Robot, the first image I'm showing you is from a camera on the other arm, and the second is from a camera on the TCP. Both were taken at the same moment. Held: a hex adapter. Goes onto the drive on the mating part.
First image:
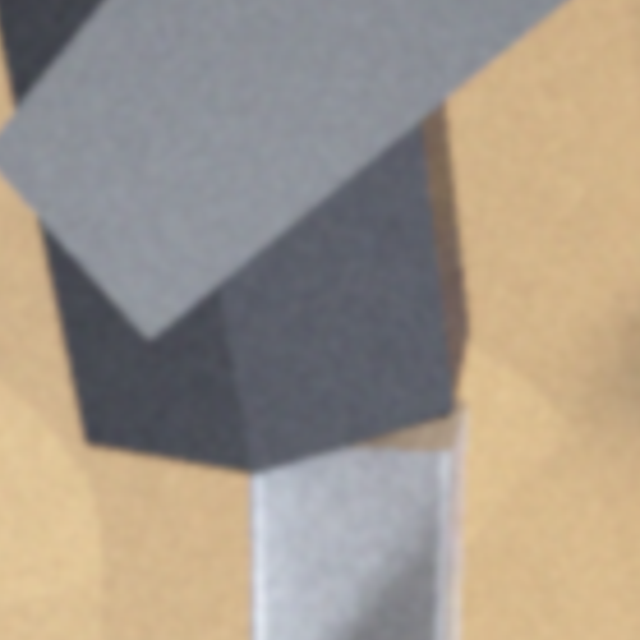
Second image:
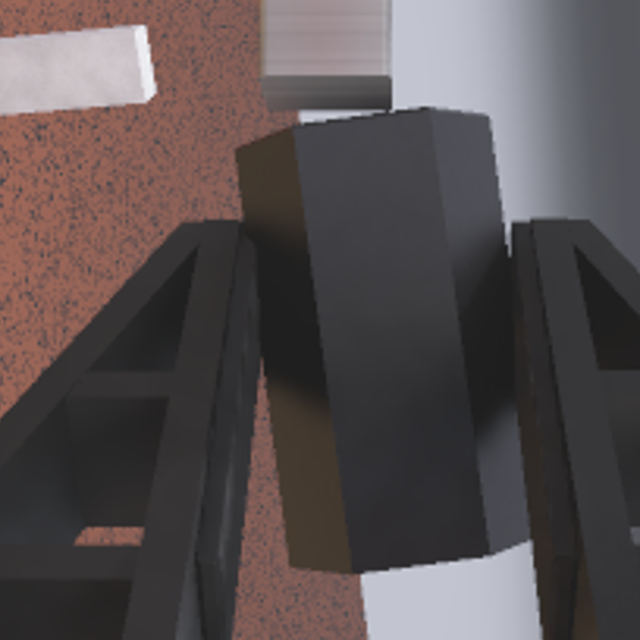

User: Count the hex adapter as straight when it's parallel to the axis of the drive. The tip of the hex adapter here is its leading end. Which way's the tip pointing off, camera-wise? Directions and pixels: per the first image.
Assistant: Away from the camera.
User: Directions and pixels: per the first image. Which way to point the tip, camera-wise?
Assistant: Toward the camera.
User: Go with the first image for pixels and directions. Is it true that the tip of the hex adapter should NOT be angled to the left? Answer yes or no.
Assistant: no
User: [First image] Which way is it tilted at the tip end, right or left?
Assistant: right
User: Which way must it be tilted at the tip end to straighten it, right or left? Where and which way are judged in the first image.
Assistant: left
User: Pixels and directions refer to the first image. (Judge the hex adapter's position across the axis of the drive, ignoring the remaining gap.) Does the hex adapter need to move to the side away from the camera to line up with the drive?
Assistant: Yes
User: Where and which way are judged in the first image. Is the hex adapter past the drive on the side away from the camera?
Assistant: No
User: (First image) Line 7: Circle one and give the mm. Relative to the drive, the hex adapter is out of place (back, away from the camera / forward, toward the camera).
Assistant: Forward, toward the camera, 2.0 mm
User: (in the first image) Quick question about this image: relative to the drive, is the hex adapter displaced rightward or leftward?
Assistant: It's displaced leftward.
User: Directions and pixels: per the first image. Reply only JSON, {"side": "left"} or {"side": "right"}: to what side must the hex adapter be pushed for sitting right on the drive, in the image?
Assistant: {"side": "right"}
